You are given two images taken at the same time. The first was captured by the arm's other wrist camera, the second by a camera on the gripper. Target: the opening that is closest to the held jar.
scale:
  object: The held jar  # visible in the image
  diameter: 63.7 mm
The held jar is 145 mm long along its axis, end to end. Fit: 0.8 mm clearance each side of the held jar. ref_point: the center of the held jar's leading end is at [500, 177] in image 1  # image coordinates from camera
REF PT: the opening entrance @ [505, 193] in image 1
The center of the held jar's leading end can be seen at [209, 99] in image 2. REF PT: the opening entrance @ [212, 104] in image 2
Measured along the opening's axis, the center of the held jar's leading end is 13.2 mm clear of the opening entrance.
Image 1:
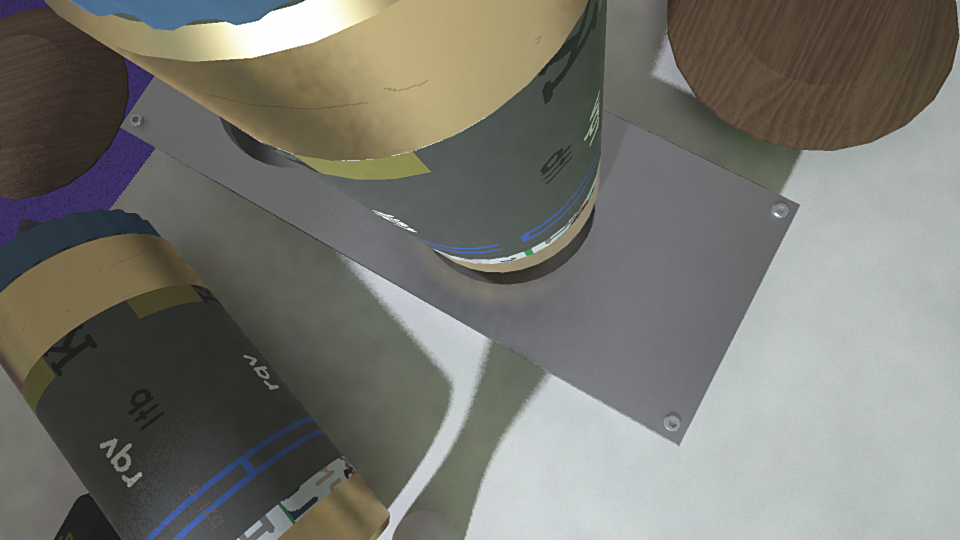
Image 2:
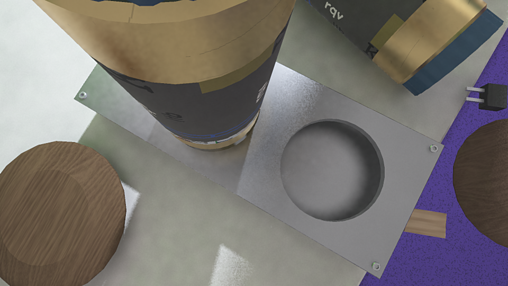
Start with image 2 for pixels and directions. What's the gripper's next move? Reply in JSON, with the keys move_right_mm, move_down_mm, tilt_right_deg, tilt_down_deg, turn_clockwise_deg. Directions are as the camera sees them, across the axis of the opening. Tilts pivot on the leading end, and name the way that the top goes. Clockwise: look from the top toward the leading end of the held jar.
{"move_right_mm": -1.1, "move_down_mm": -1.3, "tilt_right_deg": -8, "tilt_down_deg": 1, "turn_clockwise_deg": 0}
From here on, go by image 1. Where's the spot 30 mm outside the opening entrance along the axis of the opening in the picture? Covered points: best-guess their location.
[503, 163]
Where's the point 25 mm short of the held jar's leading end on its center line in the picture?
[486, 150]
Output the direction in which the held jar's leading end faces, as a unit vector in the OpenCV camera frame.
[0.21, 0.15, 0.97]
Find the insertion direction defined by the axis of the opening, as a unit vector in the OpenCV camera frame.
[0.07, 0.17, 0.98]
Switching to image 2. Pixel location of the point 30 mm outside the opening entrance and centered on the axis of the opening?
[201, 88]
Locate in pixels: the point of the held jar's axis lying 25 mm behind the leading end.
[206, 85]
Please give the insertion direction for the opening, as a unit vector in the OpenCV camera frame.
[0.07, 0.17, 0.98]
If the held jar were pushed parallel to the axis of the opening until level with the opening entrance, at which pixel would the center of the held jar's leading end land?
[214, 105]
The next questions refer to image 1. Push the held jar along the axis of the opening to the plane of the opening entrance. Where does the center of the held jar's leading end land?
[501, 190]
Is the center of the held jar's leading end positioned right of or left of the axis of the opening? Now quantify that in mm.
1.0 mm left
